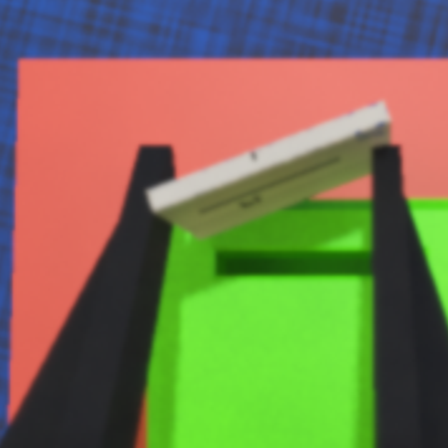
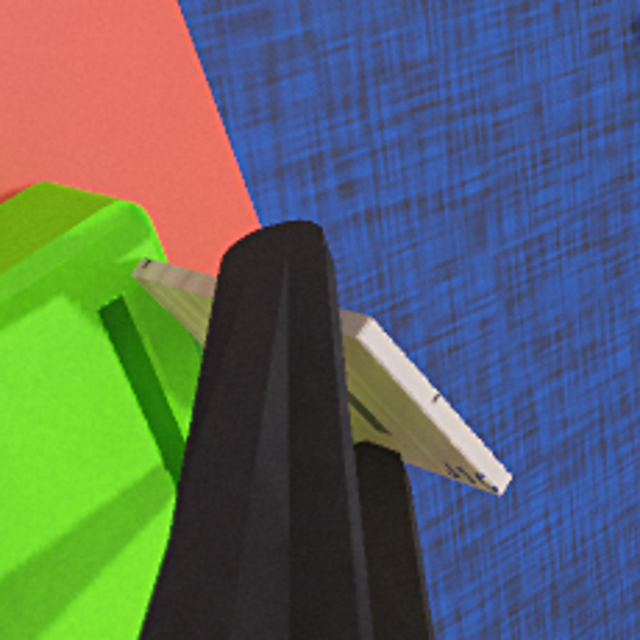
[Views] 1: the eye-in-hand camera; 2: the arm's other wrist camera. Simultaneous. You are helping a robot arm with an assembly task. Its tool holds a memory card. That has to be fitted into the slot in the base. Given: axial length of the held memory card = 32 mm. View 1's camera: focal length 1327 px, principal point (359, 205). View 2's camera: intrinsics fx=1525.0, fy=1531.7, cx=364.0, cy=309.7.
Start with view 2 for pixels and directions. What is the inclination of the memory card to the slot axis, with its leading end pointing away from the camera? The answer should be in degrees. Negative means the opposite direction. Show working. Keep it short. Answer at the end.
Leading end at (211, 339)
30 mm back along its center line: (424, 406)
If it were straight, that would be at (426, 412)
The difference has a component of 3.8 px towards the camera
At about 8.07 px/mm, that's 3.8 / 8.07 = 0.5 mm
Its rear end leans asin(0.5 / 30) = 1° that way, so its leading end points away from the camera
Answer: +1
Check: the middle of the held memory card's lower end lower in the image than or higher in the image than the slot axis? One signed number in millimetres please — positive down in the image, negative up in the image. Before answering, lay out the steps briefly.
Leading end at (211, 339), slot at (159, 411)
Gap along the axis ≈ 0.4 mm
Pushed straight in, it lands at (209, 339)
Its miss has a component of 84.7 px up in the image
Scale that way ≈ 10.34 px/mm
Offset = 84.7 / 10.34 = 8.2 mm
Answer: -8.2
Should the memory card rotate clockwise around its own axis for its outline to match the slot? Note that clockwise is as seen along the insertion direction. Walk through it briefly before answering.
Across its leading end, its midline runs from (205, 348) to (217, 331)
Matched to the slot, that would run from (203, 345) to (219, 334)
So it's rolled about 21° counterclockwise
Answer: Yes
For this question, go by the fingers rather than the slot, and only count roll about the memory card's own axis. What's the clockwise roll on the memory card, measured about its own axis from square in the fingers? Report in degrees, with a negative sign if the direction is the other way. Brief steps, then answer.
Across its leading end, its midline runs from (205, 348) to (217, 331)
Square in the fingers, that would run from (203, 345) to (219, 334)
So it's rolled about 21° counterclockwise
Answer: -21
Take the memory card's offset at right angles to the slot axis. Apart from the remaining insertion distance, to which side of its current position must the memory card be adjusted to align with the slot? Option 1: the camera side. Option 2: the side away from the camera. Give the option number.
1
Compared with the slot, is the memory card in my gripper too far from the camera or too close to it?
It's too far from the camera.
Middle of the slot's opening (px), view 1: (319, 263)
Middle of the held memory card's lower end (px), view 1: (292, 195)
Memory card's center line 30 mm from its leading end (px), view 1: (270, 158)
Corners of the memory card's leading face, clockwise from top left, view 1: (194, 223), (383, 150), (390, 167), (200, 240)
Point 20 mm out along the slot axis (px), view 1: (313, 250)
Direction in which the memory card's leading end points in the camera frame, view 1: [0.02, 0.11, 0.99]
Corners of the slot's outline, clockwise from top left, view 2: (100, 312), (125, 295), (213, 501), (191, 518)
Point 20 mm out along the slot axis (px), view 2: (292, 465)
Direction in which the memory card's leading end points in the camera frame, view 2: [-0.67, -0.17, 0.72]
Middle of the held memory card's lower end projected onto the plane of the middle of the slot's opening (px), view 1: (292, 195)
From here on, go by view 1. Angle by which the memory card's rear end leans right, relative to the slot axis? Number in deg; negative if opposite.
-1
